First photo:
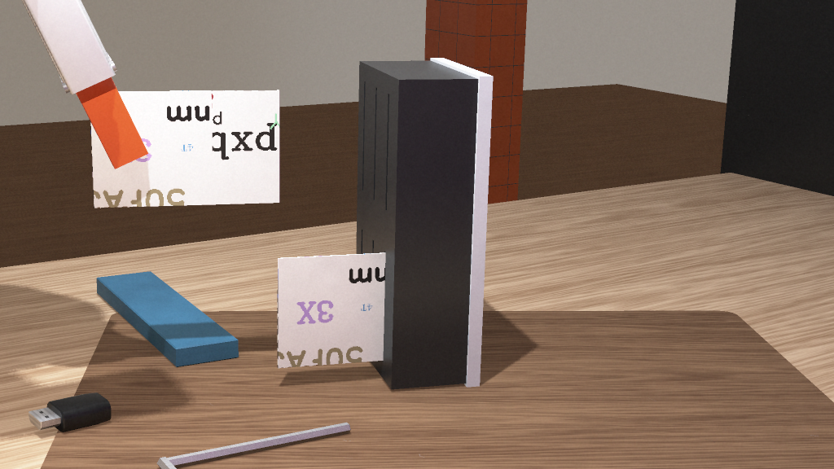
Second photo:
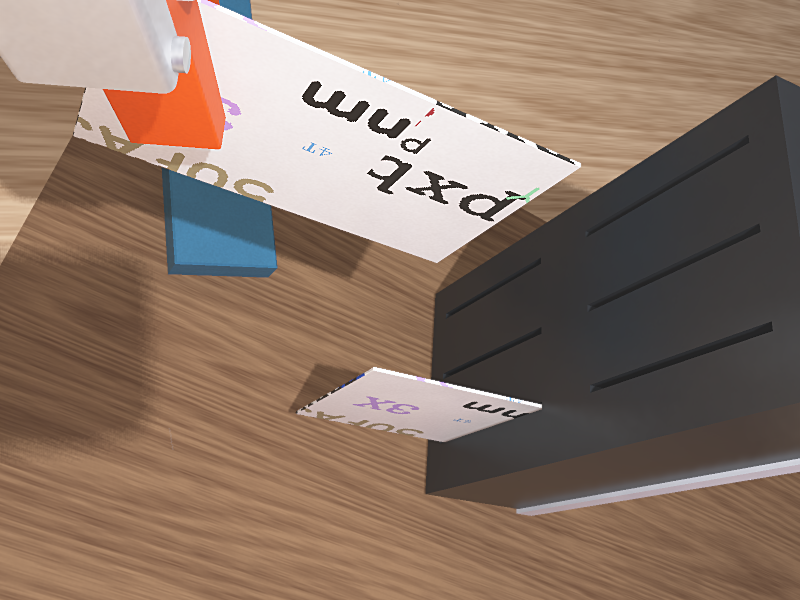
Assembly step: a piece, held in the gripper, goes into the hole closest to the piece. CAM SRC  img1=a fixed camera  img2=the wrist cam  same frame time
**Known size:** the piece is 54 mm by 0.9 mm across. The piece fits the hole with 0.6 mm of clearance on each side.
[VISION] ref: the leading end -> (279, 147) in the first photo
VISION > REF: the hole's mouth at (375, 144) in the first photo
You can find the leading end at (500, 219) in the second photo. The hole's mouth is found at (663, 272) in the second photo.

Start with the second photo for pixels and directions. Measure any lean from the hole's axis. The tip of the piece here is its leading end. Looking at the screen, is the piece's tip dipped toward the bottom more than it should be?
Yes
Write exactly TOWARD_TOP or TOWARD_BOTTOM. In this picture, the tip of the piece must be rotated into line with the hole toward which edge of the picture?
TOWARD_TOP
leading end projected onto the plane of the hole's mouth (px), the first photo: (375, 144)
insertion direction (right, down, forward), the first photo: [0.96, -0.04, 0.28]
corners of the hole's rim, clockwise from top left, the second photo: (588, 304), (758, 223), (759, 232), (588, 311)
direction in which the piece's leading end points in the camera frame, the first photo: [0.97, -0.03, 0.23]
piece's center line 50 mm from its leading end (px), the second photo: (283, 136)
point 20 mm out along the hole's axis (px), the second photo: (597, 251)
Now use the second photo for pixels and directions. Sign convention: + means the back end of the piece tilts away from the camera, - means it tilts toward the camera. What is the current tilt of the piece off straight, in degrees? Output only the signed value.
+2
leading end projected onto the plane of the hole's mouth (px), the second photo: (663, 273)
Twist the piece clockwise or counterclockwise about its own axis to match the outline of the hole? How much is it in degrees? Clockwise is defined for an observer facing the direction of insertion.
counterclockwise, 2°
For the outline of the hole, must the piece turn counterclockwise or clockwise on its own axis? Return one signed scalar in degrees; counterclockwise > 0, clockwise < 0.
2
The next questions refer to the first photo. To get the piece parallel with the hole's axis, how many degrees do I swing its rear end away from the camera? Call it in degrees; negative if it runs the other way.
-3
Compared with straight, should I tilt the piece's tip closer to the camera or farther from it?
Farther from the camera.
